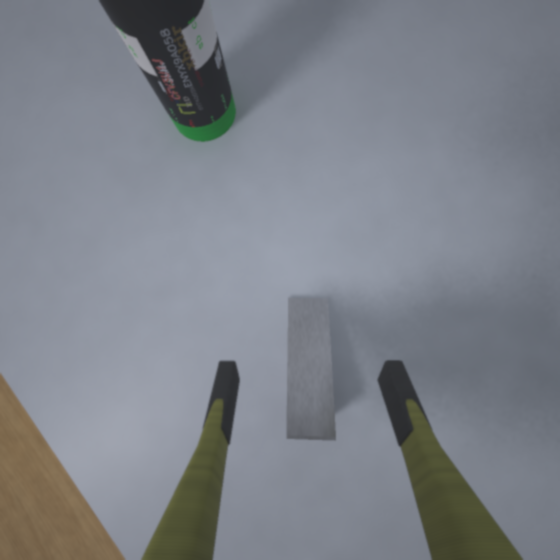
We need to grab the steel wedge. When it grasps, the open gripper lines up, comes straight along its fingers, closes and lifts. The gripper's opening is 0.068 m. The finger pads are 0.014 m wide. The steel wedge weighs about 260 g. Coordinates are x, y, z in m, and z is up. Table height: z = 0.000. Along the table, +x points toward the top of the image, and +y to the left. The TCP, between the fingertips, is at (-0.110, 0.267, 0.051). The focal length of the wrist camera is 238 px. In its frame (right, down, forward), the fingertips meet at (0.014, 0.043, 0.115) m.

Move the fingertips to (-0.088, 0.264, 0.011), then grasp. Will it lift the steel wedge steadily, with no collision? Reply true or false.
true
